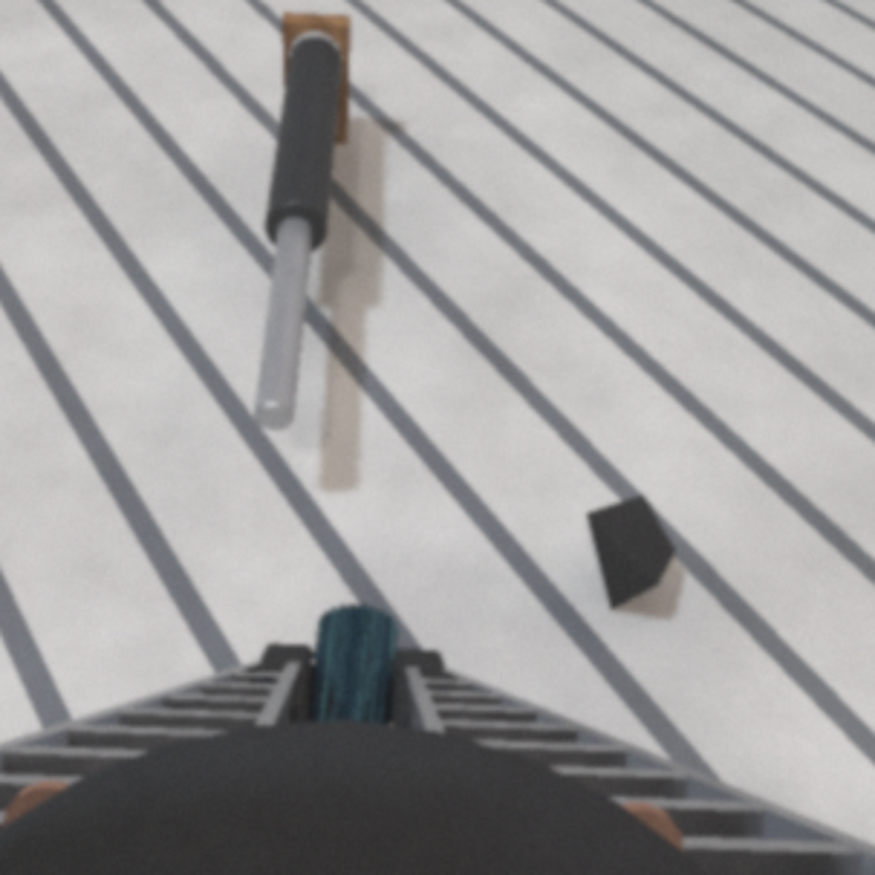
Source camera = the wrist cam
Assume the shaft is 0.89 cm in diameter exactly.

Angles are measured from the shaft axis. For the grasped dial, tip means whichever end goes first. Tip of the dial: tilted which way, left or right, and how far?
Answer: 3° to the right
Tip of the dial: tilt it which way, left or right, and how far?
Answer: 3° to the left
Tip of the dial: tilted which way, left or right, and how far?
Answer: 3° to the right
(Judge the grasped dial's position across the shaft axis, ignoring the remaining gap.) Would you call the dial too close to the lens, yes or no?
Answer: Yes
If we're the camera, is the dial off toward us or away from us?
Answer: toward us
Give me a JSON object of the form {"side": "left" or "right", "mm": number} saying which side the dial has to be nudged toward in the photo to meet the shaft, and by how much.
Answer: {"side": "left", "mm": 20}
